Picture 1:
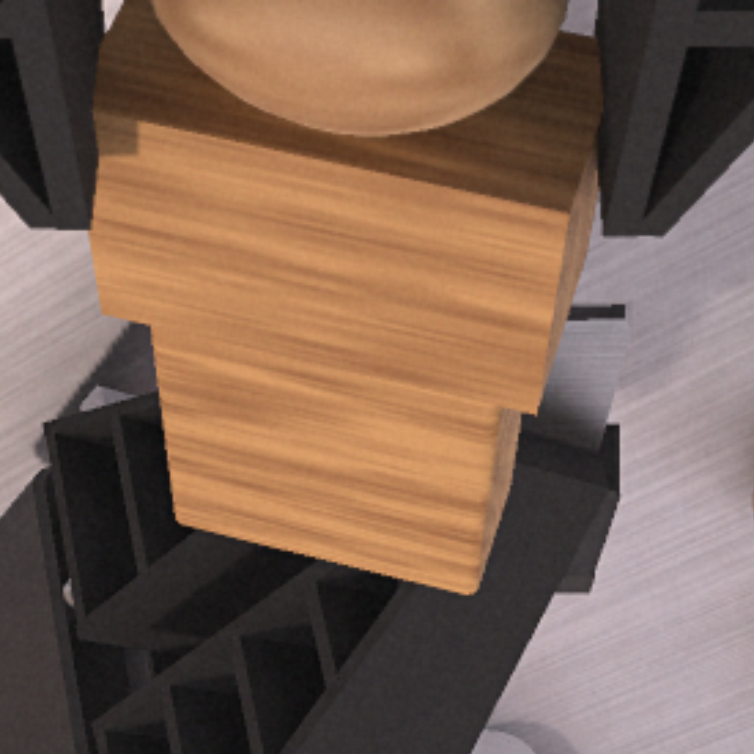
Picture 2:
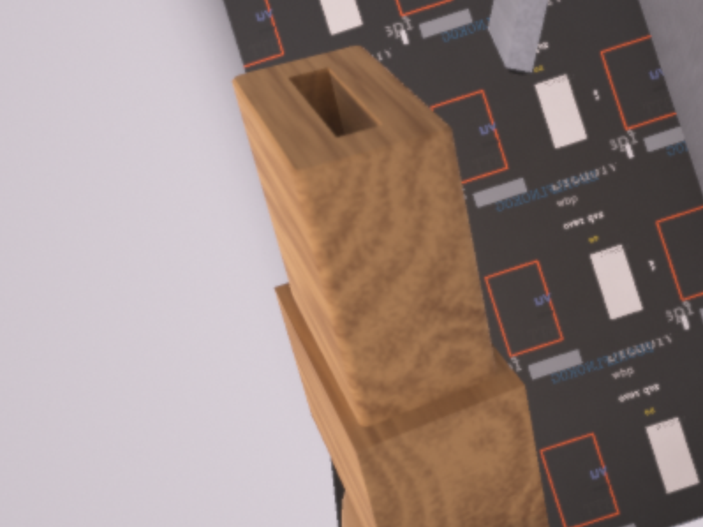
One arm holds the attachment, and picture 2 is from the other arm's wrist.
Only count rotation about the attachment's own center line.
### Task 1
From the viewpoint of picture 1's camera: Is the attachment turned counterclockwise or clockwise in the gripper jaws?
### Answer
clockwise
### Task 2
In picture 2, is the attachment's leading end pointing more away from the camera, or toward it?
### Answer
toward
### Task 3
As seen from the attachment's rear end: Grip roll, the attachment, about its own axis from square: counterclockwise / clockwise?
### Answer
clockwise
